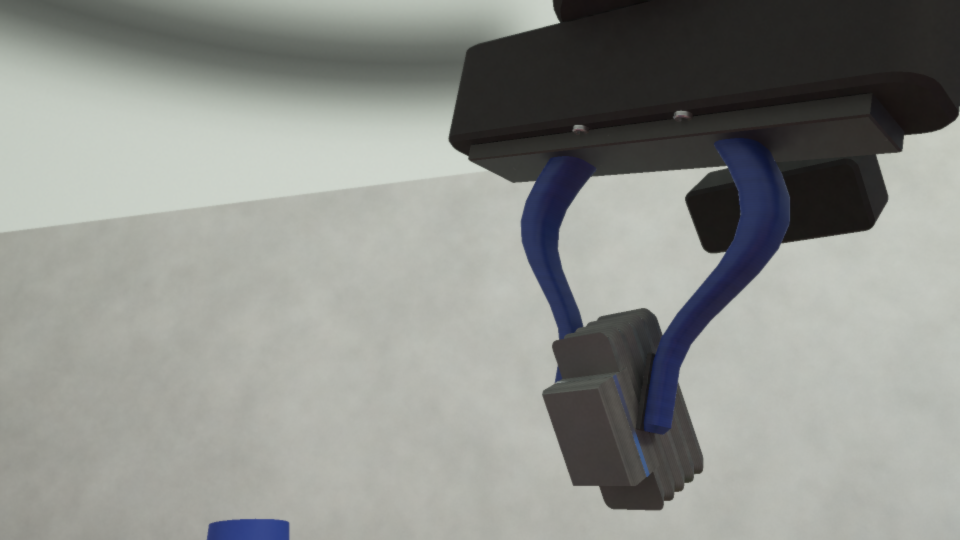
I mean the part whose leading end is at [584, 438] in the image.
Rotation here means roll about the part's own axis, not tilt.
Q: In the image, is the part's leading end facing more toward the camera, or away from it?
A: toward

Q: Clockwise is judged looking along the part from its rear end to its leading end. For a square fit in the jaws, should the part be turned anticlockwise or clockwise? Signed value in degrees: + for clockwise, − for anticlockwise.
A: -12
